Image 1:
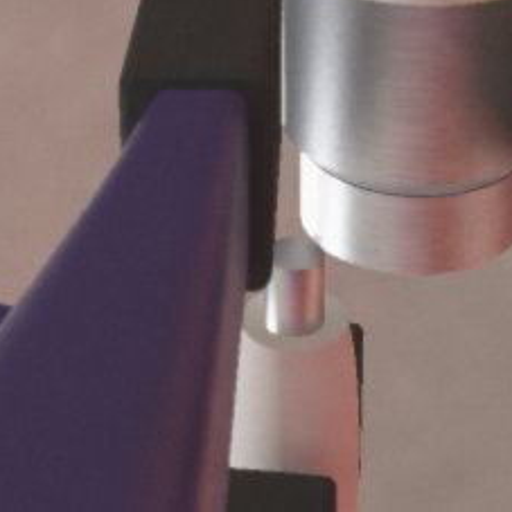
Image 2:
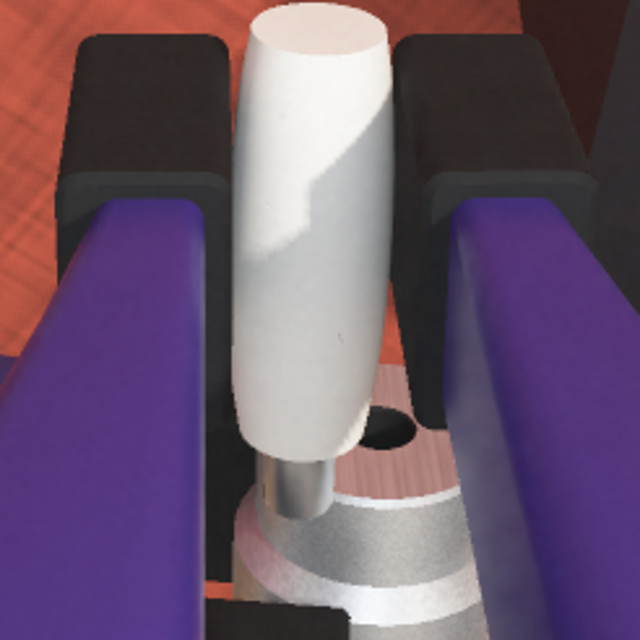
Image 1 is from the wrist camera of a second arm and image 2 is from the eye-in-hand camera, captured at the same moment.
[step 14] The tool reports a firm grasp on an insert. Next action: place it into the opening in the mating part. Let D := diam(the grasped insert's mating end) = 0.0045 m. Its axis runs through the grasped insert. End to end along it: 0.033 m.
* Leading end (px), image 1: [294, 253]
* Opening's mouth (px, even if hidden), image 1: [412, 216]
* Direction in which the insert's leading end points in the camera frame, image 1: [0.01, -0.93, -0.38]
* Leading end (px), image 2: [297, 498]
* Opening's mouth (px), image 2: [379, 427]
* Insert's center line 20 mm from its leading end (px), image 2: [310, 226]
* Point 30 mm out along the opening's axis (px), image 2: [397, 26]
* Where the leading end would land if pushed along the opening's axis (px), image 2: [297, 501]
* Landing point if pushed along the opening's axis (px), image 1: [294, 251]
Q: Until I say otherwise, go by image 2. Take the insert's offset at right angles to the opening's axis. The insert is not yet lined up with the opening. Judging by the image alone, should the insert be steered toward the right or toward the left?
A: Toward the right
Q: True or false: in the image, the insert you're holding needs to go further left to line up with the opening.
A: False
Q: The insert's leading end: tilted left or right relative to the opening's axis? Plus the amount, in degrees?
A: 1° left
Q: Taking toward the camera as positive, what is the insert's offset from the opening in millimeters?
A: 8.6 mm
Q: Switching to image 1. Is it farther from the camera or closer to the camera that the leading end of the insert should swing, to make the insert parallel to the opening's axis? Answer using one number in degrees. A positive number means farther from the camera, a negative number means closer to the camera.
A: 1
